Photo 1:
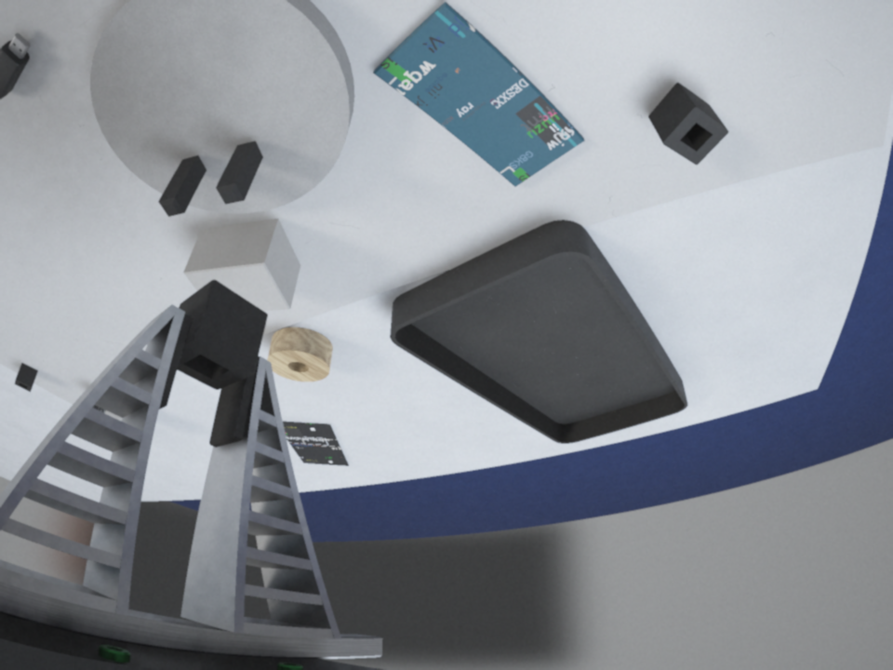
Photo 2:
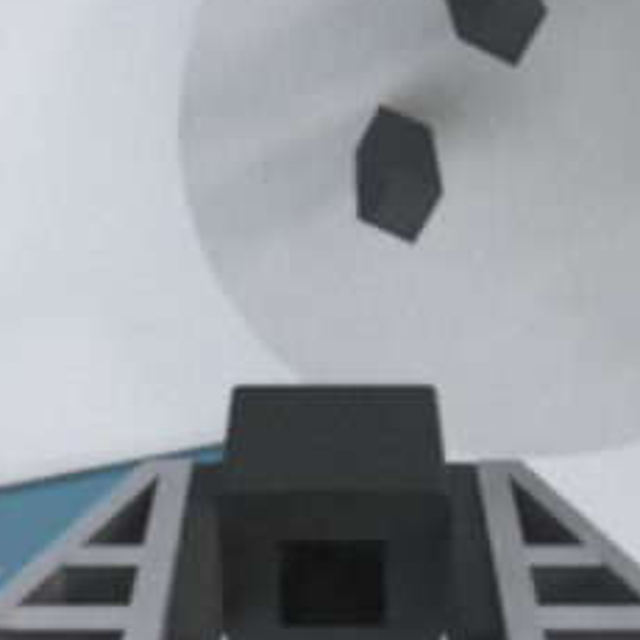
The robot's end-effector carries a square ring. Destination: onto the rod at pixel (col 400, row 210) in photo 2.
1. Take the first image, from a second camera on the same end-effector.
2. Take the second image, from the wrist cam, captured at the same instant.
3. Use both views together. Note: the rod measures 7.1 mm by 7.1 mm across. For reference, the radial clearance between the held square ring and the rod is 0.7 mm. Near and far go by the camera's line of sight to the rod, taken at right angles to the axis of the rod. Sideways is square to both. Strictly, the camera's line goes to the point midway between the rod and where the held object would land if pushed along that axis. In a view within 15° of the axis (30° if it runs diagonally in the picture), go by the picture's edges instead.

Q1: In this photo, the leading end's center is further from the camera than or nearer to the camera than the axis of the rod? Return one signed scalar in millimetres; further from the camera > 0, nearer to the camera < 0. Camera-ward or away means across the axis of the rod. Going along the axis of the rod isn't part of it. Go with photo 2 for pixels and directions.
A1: 7

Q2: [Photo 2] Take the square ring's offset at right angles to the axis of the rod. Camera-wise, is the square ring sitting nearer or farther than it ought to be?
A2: farther

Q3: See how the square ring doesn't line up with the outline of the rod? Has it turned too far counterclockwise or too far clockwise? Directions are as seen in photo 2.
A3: counterclockwise

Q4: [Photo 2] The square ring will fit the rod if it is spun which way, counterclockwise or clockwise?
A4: clockwise
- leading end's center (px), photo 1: x=223, y=308
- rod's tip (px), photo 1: x=228, y=196
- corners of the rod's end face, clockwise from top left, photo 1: x=219, y=192, x=232, y=190, x=238, y=201, x=225, y=203
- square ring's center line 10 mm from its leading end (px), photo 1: x=212, y=342
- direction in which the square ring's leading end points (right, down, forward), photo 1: [0.00, -0.84, 0.54]
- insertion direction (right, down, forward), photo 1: [0.00, -0.84, 0.54]
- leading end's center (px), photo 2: x=333, y=469
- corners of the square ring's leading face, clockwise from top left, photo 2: x=229, y=382, x=437, y=382, x=430, y=551, x=237, y=551
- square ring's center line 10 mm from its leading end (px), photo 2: x=333, y=535
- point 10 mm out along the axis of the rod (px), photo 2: x=404, y=246
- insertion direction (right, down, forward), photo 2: [0.00, -0.60, 0.80]
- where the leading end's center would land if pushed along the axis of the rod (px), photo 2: x=333, y=274
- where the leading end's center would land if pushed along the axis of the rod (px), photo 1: x=261, y=198

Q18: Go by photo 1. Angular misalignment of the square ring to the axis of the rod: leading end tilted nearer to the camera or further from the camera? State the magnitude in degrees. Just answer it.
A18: 0.0°
